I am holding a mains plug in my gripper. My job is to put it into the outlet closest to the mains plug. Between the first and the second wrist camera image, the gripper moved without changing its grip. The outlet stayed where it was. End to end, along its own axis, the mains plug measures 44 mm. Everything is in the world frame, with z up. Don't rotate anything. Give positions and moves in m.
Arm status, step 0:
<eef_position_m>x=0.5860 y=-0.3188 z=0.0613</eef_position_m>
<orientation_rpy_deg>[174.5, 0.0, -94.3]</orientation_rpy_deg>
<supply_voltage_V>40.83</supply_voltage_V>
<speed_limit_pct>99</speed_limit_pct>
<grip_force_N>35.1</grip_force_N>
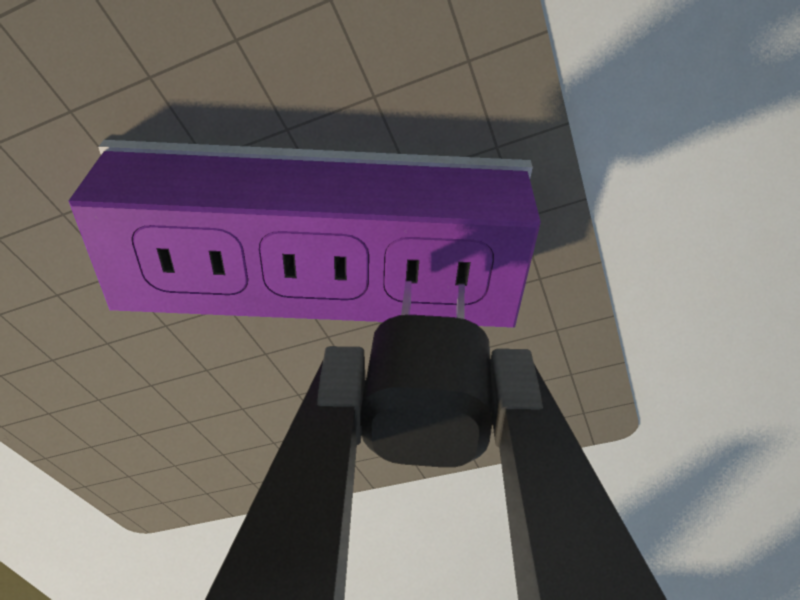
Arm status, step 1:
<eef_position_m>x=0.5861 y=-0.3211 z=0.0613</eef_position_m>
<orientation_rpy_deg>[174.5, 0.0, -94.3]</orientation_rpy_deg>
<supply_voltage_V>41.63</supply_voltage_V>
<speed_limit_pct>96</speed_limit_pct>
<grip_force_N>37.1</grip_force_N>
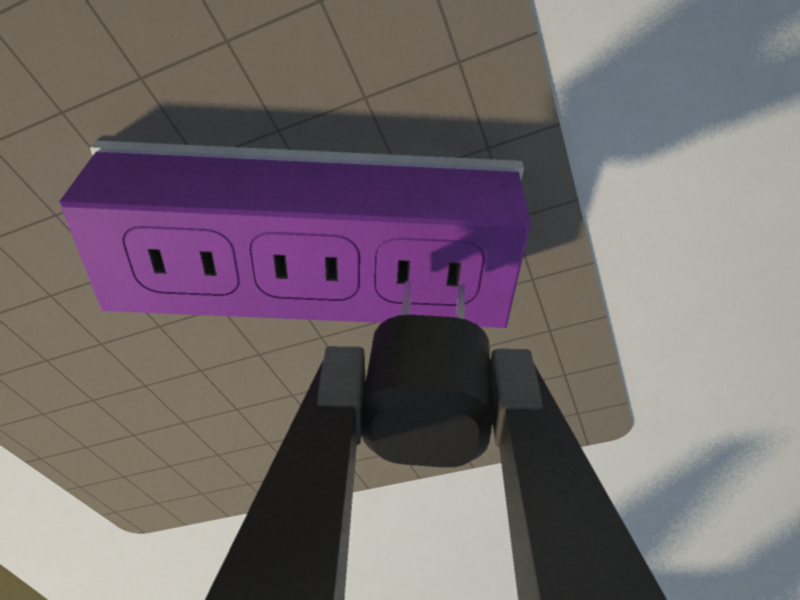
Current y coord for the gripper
-0.3211
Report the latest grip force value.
37.1 N
